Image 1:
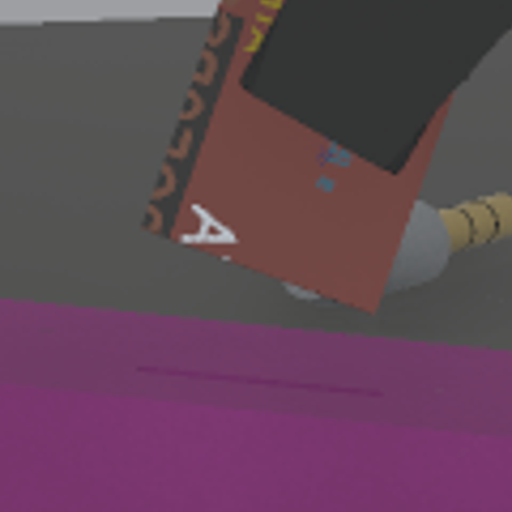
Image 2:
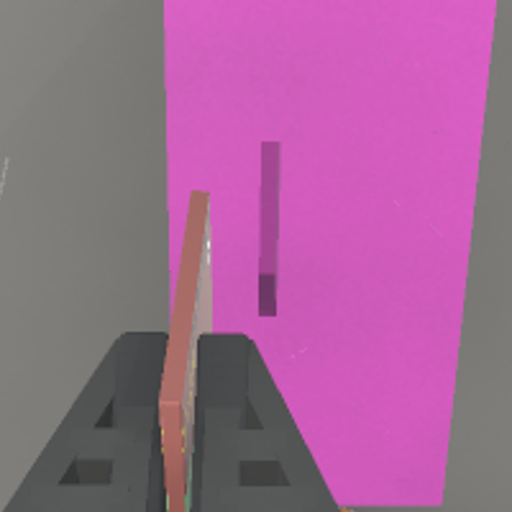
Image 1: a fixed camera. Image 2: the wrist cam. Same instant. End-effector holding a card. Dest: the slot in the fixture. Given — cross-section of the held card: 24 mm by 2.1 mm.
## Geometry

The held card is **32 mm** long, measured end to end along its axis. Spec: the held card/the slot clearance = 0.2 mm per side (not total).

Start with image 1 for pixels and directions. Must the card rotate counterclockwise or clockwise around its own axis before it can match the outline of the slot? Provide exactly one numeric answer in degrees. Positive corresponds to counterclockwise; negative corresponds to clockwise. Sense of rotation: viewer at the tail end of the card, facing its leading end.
0
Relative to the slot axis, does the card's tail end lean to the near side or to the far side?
Near side
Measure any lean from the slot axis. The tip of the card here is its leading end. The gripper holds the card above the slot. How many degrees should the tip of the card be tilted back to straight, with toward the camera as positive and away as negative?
+4°
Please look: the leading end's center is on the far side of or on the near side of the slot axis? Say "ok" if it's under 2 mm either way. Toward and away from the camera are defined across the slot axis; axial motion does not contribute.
Near side
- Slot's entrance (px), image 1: (259, 381)
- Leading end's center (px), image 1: (257, 269)
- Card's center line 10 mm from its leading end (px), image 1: (290, 176)
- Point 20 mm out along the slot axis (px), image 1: (272, 184)
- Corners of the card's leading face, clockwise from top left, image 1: (142, 224), (375, 310), (374, 315), (140, 228)
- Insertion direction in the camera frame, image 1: [-0.05, 1.00, 0.07]
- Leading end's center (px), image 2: (202, 271)
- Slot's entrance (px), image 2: (269, 232)
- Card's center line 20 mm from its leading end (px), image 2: (187, 396)
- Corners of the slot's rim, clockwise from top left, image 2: (261, 141), (280, 142), (276, 316), (258, 315)
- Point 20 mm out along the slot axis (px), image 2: (271, 303)
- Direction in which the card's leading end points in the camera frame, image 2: [0.03, -0.67, 0.74]
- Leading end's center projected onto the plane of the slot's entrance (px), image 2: (207, 228)
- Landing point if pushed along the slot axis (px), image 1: (249, 398)
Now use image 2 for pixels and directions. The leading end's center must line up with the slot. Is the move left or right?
Right
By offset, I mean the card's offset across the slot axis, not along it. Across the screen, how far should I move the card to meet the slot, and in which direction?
8.0 mm to the right
